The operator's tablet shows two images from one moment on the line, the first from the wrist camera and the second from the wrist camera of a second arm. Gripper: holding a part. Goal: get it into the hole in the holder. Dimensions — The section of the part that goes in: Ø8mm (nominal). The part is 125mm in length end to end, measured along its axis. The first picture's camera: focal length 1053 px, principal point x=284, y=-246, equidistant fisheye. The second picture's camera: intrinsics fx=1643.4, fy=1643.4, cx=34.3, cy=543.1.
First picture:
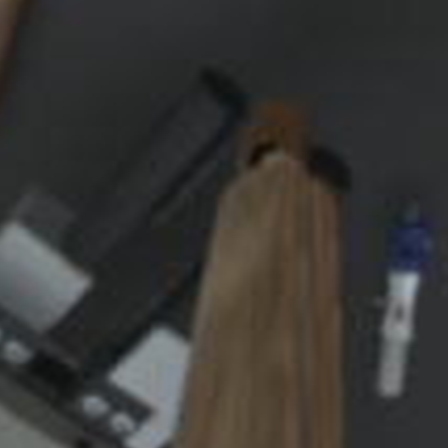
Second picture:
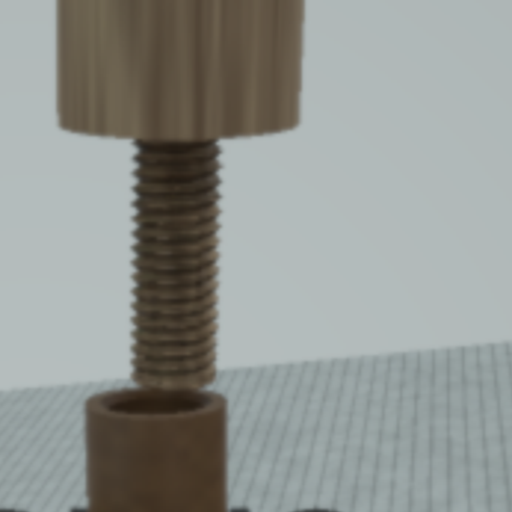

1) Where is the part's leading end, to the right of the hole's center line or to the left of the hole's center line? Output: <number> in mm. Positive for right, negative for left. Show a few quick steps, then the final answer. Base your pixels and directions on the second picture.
Tip at x=173, y=379, hole at x=155, y=401
Gap along the axis ≈ 1.7 mm
Pushed straight in, it lands at x=173, y=397
Its miss has a component of 18.1 px right
Scale that way ≈ 11.21 px/mm
Offset = 18.1 / 11.21 = 1.6 mm
=> +1.6

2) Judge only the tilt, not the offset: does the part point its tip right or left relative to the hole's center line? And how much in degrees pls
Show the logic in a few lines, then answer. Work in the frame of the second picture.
Tip at x=173, y=379
30 mm back along its center line: x=179, y=29
If it were straight, that would be at x=169, y=28
The difference has a component of 9.4 px right
At about 12.05 px/mm, that's 9.4 / 12.05 = 0.8 mm
Its tail end leans asin(0.8 / 30) = 2° that way, so its tip points left
=> left, 2 degrees

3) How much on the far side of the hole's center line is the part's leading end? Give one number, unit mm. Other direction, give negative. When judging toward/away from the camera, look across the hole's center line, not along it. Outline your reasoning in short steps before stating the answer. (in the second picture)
The second picture: tip at x=173, y=379, hole at x=155, y=401
The first picture: tip at x=280, y=168, hole at x=270, y=164
Let g be the gap along the axis, d the offset away from the second picture's camera, and s the offset to the right in the second picture
s ≈ 1.6 mm
In the second picture it looks 2.0 mm out along the axis: 0.97 g + 0.23 d = 2.0
In the first picture it looks 0.5 mm out along the axis: 0.34 g - 0.74 d + 0.59 s = 0.5
Solving: g = 1.7 mm, d = 1.4 mm
=> +1.4
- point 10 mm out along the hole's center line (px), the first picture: x=268, y=182
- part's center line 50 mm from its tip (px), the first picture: x=269, y=296
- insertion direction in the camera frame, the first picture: [0.01, 0.04, 1.00]
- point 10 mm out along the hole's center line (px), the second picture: x=153, y=289
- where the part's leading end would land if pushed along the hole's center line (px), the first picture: x=280, y=165
